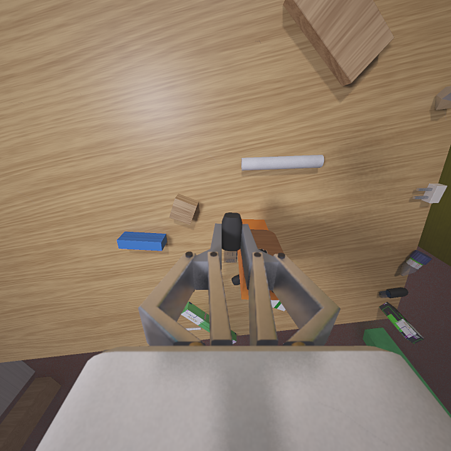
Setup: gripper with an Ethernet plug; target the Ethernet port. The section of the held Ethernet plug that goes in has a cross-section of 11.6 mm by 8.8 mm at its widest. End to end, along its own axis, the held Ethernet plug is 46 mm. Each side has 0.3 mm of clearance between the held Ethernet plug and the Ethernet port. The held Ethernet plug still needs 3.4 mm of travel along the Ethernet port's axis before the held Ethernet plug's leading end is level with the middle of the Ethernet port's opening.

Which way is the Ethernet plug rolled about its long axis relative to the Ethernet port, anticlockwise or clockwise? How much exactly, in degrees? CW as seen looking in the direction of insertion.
Can't tell exactly from this view: somewhere between 30.0° clockwise and 6.0° anticlockwise. I'd look again from closer, or from another side.
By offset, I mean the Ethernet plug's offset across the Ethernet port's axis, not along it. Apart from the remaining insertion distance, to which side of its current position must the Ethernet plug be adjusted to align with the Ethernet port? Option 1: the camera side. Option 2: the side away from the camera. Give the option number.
2
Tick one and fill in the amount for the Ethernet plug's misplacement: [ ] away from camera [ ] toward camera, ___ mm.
Toward camera, 23.6 mm
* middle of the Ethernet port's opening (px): [261, 252]
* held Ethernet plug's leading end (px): [230, 260]
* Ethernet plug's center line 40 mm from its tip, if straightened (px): [232, 221]
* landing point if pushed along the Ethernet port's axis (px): [230, 263]
